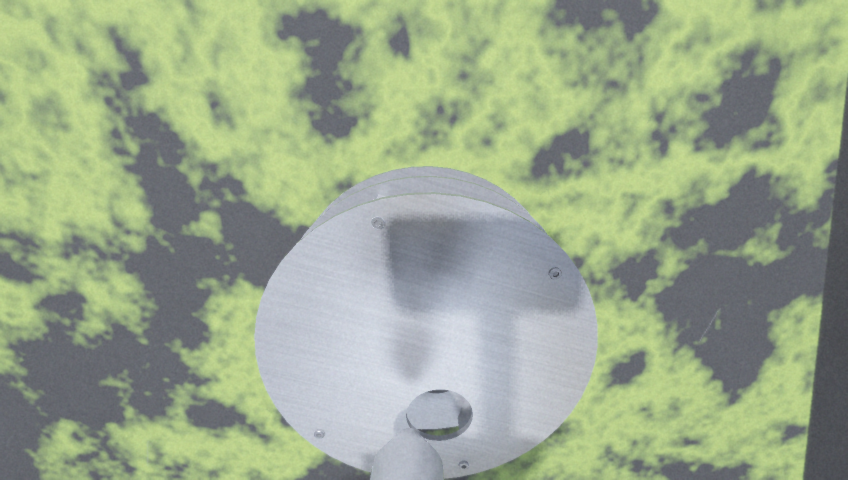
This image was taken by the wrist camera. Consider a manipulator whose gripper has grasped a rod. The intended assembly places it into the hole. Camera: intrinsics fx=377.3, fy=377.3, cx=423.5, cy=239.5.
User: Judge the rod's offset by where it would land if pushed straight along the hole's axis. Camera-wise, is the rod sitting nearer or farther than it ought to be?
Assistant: nearer
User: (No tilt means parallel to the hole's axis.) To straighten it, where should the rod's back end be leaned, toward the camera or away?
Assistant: It should be leaned away from the camera.
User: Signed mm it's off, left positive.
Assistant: 13 mm
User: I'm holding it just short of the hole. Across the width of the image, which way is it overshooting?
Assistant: To the left.
